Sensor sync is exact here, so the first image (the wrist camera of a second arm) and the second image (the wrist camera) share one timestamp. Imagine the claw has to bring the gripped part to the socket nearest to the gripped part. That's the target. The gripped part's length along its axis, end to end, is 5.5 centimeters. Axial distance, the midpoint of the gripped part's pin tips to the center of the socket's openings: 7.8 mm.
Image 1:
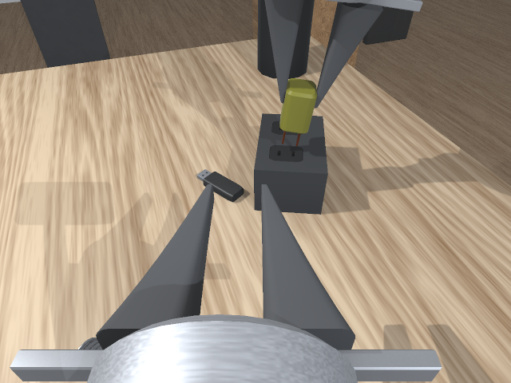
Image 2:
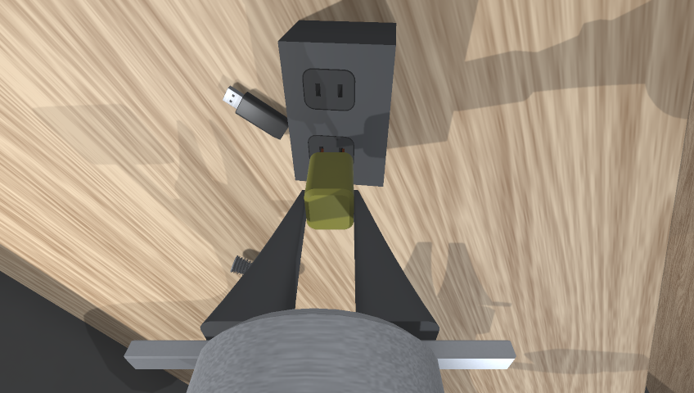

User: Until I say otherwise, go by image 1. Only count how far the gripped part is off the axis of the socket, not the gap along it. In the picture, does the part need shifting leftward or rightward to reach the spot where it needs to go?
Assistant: It needs shifting leftward.

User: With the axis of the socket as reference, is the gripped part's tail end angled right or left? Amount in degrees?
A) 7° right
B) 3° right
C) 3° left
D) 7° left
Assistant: A

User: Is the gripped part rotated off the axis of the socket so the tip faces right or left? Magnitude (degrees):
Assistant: Left, 7°

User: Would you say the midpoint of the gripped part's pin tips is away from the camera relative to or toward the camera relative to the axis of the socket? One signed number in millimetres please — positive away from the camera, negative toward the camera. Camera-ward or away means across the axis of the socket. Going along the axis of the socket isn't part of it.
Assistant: 4.8

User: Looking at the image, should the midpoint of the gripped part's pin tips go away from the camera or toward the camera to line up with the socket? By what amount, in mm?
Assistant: Toward, 4.8 mm
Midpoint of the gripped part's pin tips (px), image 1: (289, 143)
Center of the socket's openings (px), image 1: (286, 153)
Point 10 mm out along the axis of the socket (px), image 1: (286, 144)
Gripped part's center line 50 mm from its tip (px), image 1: (301, 91)
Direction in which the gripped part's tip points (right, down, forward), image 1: [-0.11, 0.72, 0.69]
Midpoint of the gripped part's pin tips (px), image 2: (333, 152)
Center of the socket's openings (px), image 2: (331, 152)
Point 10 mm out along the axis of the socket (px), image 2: (328, 160)
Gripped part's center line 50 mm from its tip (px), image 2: (329, 206)
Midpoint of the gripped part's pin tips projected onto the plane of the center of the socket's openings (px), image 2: (334, 146)
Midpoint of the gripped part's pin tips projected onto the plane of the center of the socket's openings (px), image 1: (289, 150)
